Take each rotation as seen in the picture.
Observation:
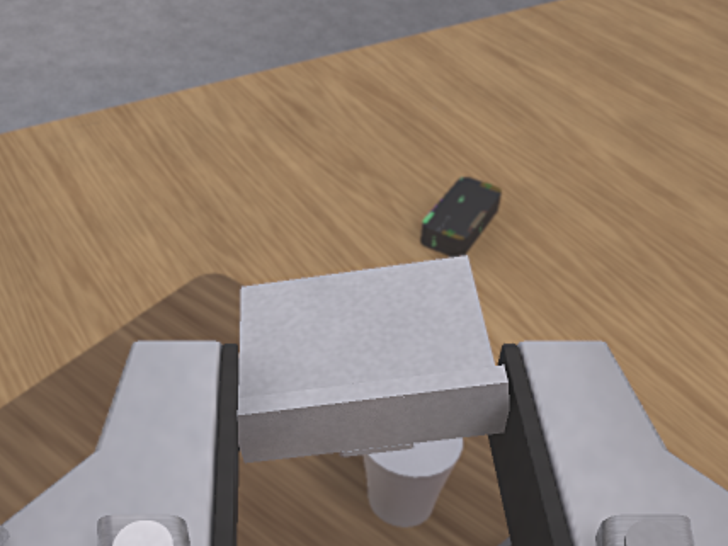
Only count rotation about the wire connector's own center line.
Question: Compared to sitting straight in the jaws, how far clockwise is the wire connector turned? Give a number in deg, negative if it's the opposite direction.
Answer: -11

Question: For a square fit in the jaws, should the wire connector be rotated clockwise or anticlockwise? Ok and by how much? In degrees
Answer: 11° clockwise
